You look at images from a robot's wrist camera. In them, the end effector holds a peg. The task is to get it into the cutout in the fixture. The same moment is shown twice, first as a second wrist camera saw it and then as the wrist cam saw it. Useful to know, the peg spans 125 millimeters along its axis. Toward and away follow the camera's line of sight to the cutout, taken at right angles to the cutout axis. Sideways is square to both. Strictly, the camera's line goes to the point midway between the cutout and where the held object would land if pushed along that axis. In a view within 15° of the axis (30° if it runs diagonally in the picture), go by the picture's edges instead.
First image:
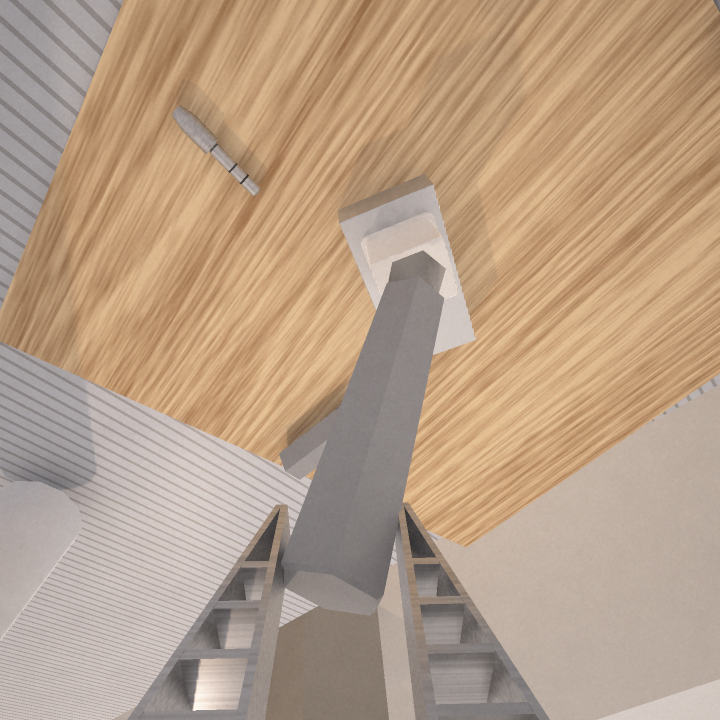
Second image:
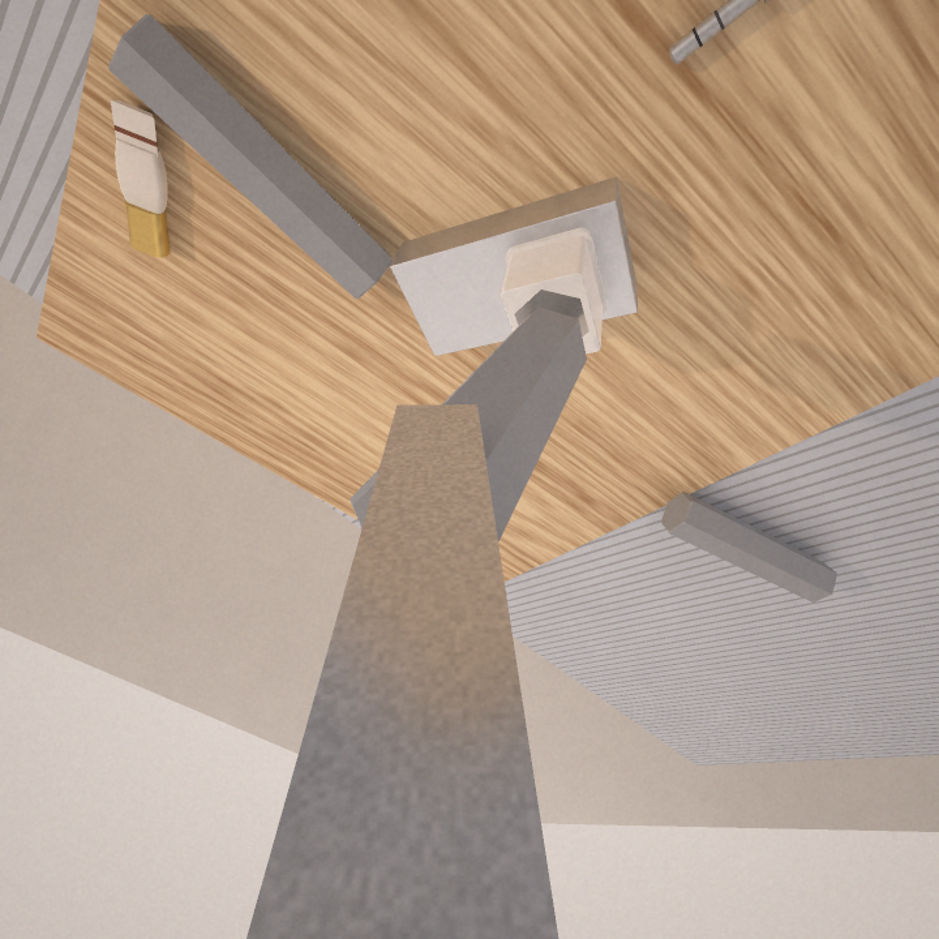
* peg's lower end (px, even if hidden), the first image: (412, 302)
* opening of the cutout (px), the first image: (415, 280)
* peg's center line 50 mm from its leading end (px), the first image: (389, 381)
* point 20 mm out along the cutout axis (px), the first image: (423, 298)
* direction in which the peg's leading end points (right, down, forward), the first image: [0.25, -0.67, 0.70]
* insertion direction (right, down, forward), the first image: [-0.08, -0.57, 0.82]
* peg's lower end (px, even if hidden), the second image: (548, 345)
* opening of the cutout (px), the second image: (551, 322)
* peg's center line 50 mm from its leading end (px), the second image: (515, 392)
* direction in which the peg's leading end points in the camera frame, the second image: [0.31, -0.46, 0.83]
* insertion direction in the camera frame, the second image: [0.18, -0.74, 0.65]
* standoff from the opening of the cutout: 23.5 mm
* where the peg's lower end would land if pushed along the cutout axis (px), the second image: (554, 310)
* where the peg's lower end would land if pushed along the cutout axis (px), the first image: (403, 280)
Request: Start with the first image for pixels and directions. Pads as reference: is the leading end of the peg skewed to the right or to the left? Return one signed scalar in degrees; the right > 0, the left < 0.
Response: 16
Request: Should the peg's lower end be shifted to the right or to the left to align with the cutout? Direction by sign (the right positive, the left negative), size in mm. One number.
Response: 5.3
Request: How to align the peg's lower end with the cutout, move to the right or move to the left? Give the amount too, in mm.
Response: right, 5.3 mm
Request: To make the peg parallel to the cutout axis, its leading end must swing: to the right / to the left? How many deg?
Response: left, 21 deg
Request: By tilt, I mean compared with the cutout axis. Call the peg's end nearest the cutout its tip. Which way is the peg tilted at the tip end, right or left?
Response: Right
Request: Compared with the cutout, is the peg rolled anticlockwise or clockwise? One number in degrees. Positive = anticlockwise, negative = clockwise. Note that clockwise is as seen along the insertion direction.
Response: 1
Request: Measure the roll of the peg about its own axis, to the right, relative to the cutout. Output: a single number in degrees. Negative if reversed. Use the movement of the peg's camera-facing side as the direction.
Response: -1
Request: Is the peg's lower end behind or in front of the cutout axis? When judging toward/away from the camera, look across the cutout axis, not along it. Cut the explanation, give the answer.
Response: in front
